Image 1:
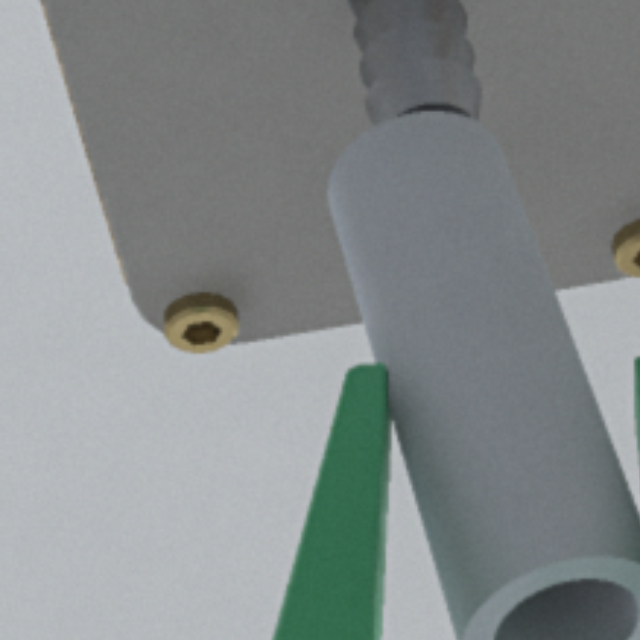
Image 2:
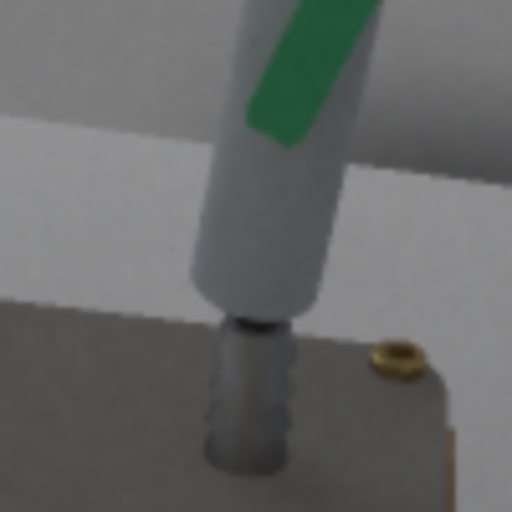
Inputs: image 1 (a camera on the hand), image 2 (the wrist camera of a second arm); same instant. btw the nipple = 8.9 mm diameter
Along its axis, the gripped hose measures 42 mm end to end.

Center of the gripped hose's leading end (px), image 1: (415, 178)
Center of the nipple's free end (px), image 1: (430, 135)
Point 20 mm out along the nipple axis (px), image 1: (468, 348)
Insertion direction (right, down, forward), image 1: [-0.15, -0.72, 0.67]
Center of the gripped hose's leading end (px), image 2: (253, 284)
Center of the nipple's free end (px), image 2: (257, 321)
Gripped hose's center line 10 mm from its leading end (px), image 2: (270, 202)
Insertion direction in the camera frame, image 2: [-0.07, 0.96, 0.27]
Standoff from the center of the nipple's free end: 3 mm
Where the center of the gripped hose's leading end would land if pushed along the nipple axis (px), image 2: (250, 313)
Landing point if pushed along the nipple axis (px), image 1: (410, 145)
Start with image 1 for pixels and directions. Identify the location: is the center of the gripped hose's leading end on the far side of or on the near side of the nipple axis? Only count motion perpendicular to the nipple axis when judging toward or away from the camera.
Far side
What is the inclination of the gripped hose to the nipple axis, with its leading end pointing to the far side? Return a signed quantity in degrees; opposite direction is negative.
+6.1
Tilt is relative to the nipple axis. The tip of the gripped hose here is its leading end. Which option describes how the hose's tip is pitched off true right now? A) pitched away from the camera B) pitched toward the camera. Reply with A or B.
A
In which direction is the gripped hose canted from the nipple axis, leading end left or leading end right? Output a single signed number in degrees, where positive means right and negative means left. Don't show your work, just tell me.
-6.0
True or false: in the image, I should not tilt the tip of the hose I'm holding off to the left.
True
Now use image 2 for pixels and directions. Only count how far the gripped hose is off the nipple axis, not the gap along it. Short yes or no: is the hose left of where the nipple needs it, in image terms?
Yes
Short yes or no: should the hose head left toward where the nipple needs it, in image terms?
No
